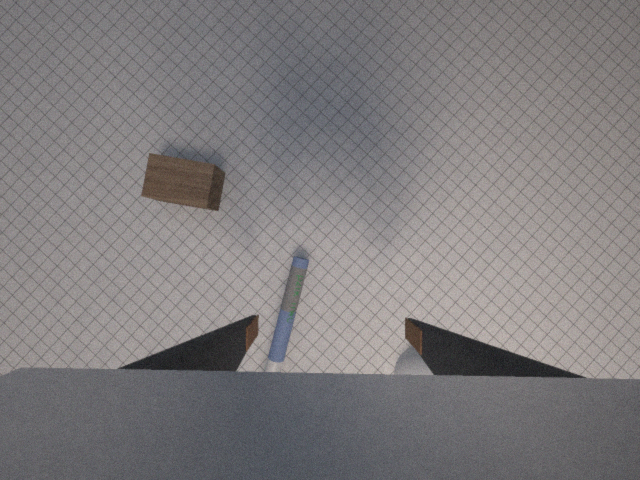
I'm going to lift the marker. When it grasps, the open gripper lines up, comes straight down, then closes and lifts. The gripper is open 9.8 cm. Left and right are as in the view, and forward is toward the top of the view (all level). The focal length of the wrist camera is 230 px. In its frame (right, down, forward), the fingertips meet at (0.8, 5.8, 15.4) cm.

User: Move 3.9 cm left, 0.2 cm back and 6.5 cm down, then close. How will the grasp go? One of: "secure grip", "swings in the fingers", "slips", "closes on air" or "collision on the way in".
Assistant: slips

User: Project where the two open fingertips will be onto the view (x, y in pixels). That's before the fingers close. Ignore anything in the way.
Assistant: (236, 302) and (338, 304)

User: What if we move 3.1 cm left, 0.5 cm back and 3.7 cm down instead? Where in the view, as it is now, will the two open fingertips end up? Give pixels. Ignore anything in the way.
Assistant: (233, 314) and (351, 317)

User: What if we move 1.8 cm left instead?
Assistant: (231, 324) and (377, 327)

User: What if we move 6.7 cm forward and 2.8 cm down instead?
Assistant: (268, 227) and (391, 230)

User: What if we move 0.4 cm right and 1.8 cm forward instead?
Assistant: (264, 298) and (409, 301)

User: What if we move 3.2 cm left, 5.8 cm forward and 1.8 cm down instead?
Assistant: (223, 239) and (353, 241)

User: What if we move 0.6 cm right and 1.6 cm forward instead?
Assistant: (267, 300) and (413, 303)

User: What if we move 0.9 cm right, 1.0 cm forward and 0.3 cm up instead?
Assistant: (270, 310) and (419, 313)

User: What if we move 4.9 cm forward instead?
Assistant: (259, 252) and (404, 255)
